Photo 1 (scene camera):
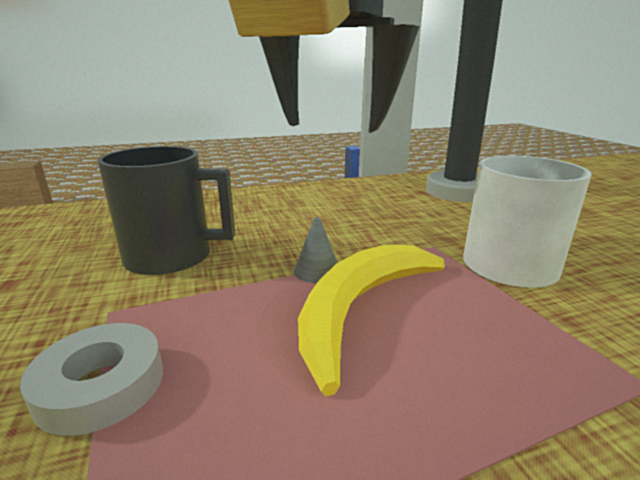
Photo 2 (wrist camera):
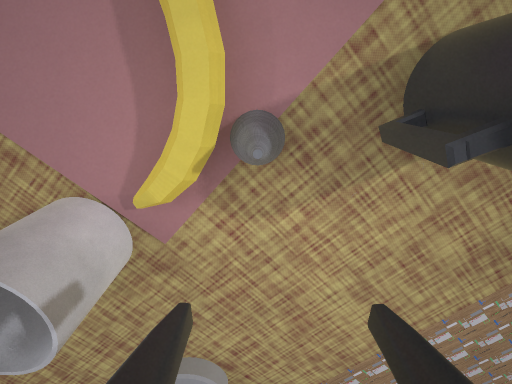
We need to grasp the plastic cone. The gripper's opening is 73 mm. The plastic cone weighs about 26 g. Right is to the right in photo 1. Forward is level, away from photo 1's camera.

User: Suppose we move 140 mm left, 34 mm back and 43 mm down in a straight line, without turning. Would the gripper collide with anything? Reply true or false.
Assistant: true
